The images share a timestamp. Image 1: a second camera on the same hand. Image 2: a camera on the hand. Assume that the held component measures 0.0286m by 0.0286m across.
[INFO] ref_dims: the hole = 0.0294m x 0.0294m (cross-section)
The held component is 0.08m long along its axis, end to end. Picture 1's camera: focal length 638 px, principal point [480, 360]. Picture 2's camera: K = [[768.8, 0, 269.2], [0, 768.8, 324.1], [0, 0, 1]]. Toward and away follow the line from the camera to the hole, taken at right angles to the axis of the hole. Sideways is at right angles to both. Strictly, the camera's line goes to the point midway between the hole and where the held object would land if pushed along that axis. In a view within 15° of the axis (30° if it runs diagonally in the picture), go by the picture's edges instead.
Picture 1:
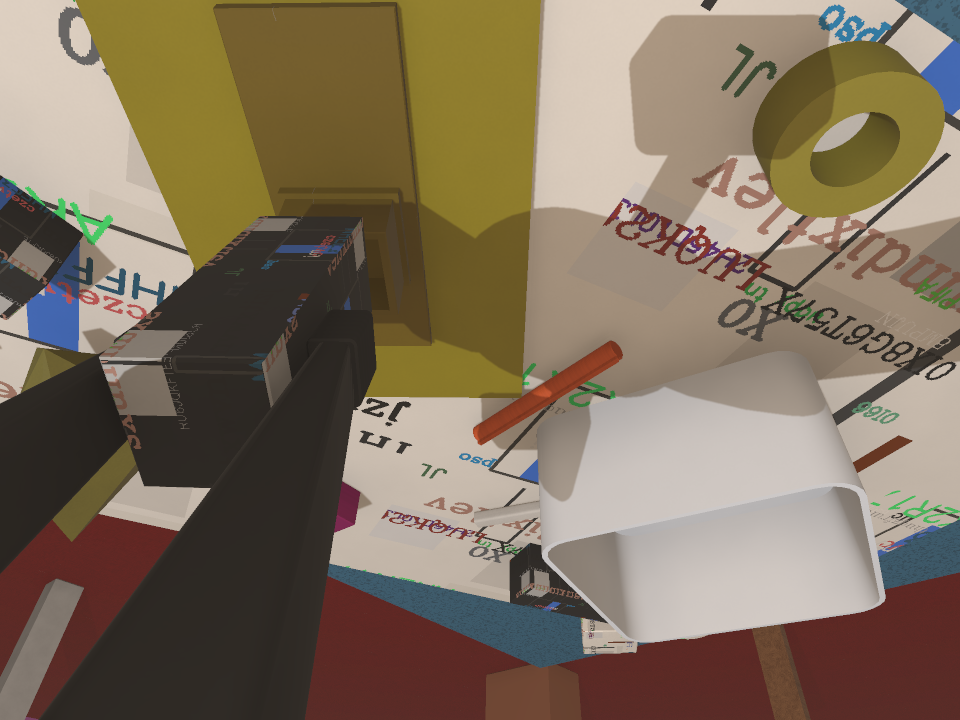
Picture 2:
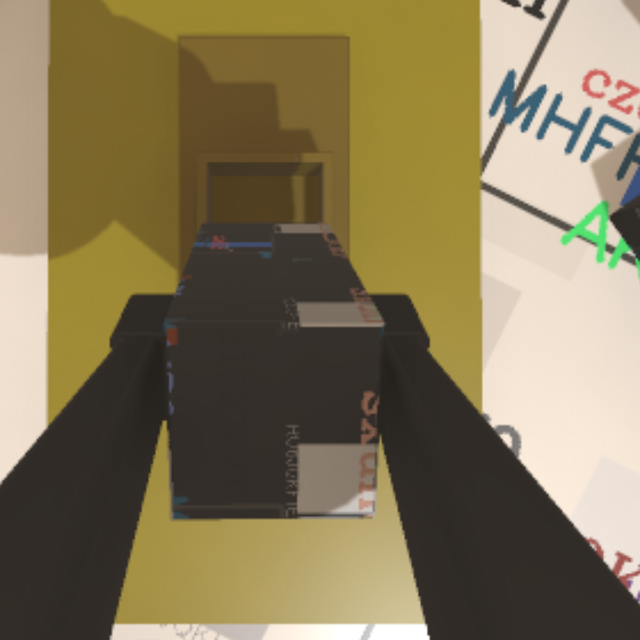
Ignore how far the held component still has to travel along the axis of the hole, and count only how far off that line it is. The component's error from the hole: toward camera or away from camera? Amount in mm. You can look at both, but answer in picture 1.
Toward camera, 15.7 mm.
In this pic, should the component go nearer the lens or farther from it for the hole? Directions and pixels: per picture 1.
Farther
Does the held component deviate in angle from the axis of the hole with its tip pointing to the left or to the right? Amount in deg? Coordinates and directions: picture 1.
right, 8°
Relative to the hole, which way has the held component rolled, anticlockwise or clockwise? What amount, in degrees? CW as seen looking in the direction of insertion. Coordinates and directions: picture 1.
0°
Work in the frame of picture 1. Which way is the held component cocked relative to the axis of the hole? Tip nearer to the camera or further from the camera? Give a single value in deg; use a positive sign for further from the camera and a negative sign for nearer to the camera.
16
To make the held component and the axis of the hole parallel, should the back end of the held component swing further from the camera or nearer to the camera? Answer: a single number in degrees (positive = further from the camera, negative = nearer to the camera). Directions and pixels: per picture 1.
16
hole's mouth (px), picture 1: [338, 276]
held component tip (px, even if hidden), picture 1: [318, 264]
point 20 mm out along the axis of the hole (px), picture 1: [327, 319]
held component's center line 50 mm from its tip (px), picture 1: [257, 348]
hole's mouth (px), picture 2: [264, 219]
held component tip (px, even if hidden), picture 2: [265, 283]
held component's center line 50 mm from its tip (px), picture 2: [269, 353]
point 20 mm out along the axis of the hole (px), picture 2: [264, 206]
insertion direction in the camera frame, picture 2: [0.00, 0.01, 1.00]
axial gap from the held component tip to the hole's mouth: 14.8 mm
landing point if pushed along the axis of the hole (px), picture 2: [265, 287]
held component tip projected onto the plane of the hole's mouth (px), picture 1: [328, 233]
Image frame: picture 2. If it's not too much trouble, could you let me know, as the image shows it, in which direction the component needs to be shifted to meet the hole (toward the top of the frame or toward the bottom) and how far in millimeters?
Toward the top of the frame, 17.1 mm
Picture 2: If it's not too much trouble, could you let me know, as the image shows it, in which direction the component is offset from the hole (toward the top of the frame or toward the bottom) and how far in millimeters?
Toward the bottom of the frame, 17.1 mm
